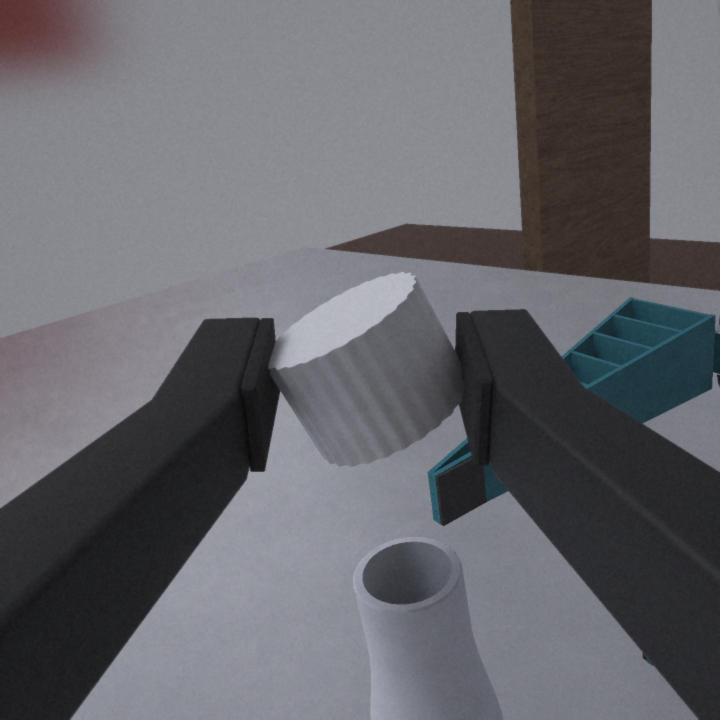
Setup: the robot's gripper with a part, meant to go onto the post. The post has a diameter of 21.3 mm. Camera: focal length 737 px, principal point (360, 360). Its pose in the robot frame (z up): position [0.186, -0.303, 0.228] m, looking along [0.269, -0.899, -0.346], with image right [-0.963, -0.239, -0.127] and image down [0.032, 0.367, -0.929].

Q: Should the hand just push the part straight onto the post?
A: No. Tilt the part's tail end 18 deg right and 4 deg towards the camera, pivoting on its leading end. Move the part 2.9 mm left and 3.4 mm away from the camera. Then slide it straight on.
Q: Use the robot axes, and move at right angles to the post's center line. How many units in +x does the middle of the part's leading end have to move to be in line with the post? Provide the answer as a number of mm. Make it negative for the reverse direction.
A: 3.8
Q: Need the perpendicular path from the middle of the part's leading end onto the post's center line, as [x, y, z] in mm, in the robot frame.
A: [3.8, -2.4, 0.1]
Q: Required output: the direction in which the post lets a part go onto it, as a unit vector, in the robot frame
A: [-0.03, -0.08, -1.00]
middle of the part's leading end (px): (393, 412)
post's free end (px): (406, 571)
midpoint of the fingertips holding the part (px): (366, 352)
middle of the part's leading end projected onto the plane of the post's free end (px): (424, 580)
